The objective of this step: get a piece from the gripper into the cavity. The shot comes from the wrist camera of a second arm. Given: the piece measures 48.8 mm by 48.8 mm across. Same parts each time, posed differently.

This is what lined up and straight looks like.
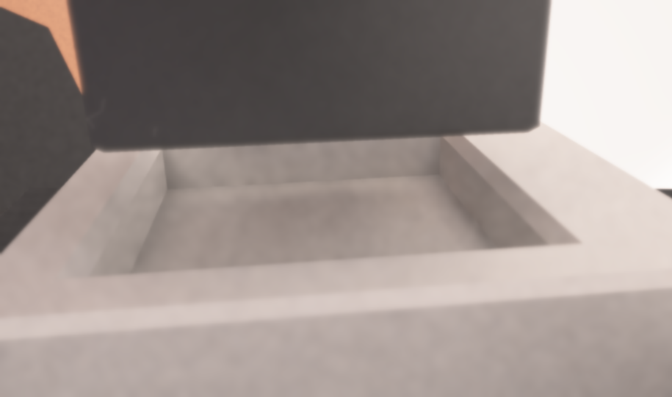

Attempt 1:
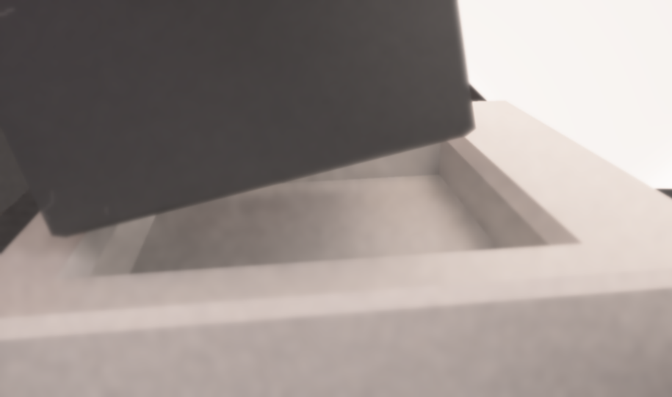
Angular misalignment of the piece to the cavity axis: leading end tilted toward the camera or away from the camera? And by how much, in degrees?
away, 2 degrees

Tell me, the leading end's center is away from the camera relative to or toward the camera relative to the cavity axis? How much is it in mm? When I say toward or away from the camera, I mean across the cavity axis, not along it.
away, 1.0 mm

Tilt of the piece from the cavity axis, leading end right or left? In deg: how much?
right, 12 degrees
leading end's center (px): (266, 128)
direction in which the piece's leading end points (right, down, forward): [0.21, 0.89, 0.40]

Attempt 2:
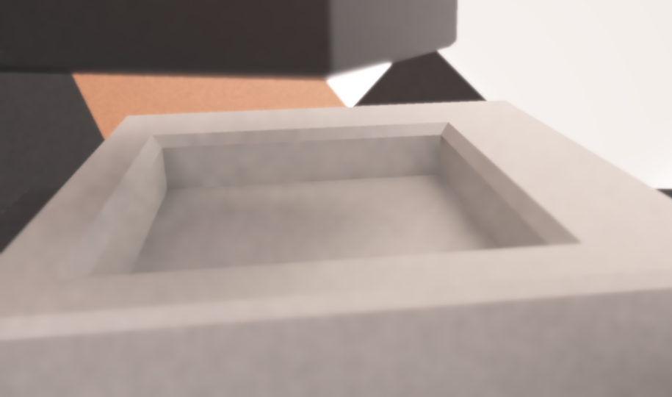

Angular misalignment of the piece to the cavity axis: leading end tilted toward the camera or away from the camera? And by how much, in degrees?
toward, 4 degrees

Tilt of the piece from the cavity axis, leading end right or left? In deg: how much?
0 degrees
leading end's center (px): (245, 57)
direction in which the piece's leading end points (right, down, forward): [0.02, 0.96, 0.29]

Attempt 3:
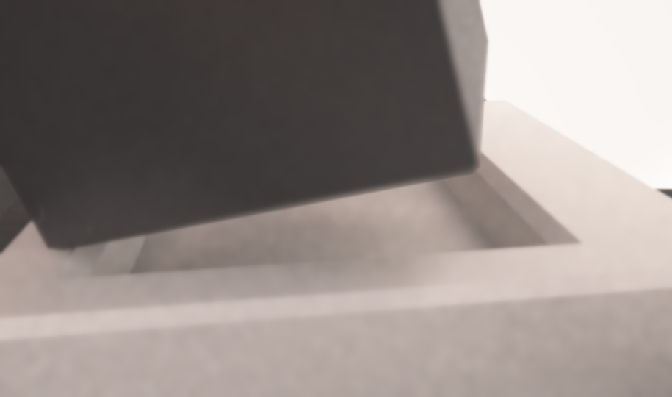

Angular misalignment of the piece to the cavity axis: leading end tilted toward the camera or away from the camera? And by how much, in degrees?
away, 1 degree

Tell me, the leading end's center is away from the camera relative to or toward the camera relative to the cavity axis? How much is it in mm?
toward, 8.1 mm

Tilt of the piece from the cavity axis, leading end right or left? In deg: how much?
right, 16 degrees
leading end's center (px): (306, 134)
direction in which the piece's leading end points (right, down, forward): [0.29, 0.88, 0.38]
